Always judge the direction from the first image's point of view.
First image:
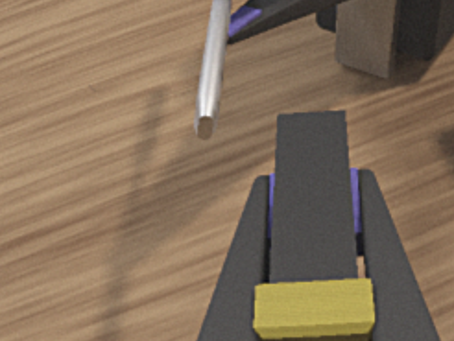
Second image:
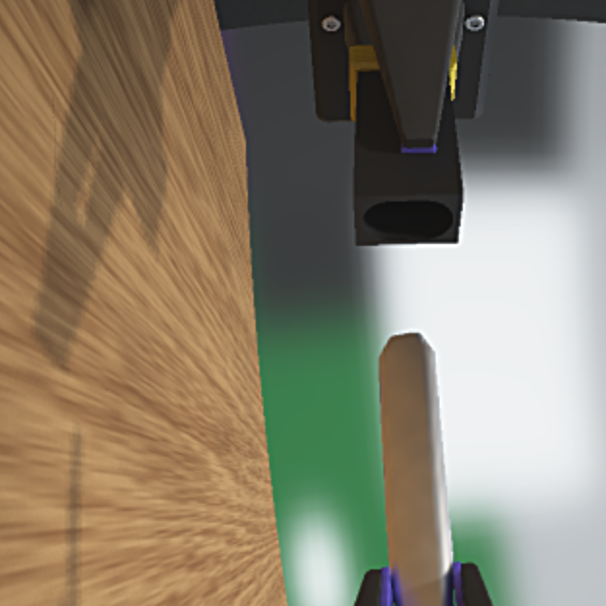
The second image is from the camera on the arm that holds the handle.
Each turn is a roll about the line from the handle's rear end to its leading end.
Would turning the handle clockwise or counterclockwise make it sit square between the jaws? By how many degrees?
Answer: 10° counterclockwise
